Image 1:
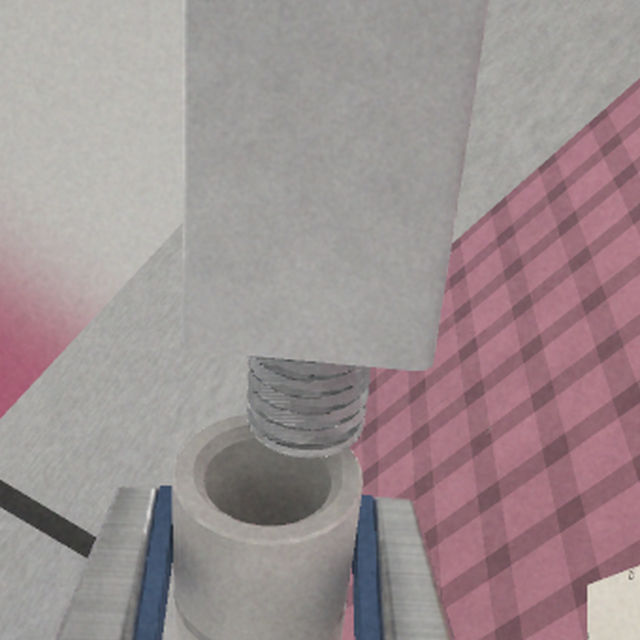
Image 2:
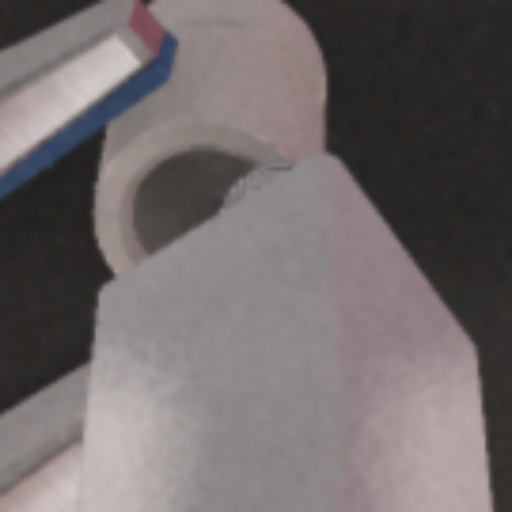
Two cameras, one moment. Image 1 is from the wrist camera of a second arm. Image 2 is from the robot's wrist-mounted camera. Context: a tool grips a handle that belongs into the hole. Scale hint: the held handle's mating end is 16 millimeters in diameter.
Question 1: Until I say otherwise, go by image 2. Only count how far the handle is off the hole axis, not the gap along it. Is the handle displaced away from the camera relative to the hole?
No

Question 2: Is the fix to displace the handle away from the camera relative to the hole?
Yes

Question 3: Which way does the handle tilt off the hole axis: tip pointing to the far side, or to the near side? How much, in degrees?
1.8° to the far side

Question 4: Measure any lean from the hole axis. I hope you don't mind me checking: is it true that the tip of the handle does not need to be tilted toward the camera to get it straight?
No

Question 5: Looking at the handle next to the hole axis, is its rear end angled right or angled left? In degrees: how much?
1.5° right

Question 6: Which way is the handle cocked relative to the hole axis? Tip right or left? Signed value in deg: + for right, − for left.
-1.5

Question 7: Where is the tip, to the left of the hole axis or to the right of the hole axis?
right

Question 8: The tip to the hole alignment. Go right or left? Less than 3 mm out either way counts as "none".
left
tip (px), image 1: (305, 423)
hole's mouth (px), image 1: (268, 471)
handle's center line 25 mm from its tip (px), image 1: (318, 257)
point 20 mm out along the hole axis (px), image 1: (275, 345)
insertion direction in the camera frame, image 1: [-0.07, 0.80, 0.60]
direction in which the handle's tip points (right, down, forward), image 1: [-0.07, 0.82, 0.57]
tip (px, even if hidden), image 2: (290, 226)
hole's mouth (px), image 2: (207, 225)
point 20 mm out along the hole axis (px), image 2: (196, 333)
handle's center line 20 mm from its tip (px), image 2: (290, 329)
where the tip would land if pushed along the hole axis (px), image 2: (291, 216)
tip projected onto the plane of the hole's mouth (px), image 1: (304, 433)

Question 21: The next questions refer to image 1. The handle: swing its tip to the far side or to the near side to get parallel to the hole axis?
far side

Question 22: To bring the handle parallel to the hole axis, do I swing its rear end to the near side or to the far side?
near side
